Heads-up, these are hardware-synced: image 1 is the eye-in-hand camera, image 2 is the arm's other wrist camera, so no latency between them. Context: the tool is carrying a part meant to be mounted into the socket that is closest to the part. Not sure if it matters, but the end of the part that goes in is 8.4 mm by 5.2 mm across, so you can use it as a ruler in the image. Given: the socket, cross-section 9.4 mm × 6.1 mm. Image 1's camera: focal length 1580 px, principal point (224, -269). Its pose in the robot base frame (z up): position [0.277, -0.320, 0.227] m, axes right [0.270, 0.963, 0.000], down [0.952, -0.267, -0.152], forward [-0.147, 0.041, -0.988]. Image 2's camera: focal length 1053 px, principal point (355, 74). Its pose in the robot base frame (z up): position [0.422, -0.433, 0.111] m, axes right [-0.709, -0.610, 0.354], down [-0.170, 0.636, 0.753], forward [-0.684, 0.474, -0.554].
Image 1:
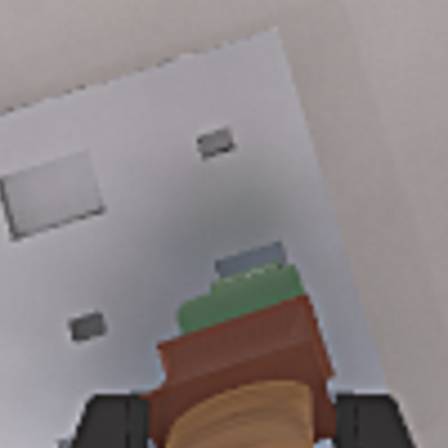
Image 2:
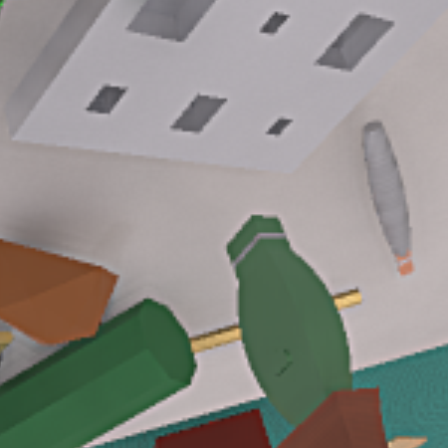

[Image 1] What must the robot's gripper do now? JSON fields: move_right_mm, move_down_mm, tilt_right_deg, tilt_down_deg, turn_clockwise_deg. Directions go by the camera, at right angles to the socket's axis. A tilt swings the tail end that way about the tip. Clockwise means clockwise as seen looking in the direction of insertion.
{"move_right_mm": 0.7, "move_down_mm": 2.3, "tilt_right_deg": 2, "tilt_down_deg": -1, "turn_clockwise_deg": 1}
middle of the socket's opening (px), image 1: (254, 273)
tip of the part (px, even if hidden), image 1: (252, 290)
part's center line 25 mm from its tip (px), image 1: (247, 341)
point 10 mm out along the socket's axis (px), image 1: (256, 288)
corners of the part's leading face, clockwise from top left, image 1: (214, 280), (277, 259), (290, 300), (227, 321)
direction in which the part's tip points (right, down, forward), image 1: [0.04, 0.14, 0.99]
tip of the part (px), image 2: (251, 231)
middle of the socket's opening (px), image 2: (198, 114)
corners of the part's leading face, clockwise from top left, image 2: (252, 215), (276, 216), (250, 246), (226, 245)
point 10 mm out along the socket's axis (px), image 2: (214, 160)
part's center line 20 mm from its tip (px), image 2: (294, 339)
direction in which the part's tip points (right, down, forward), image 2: [-0.38, -0.73, 0.57]
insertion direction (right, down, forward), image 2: [-0.35, -0.75, 0.55]
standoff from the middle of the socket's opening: 24 mm
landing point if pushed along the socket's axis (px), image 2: (210, 115)
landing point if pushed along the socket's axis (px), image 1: (249, 255)
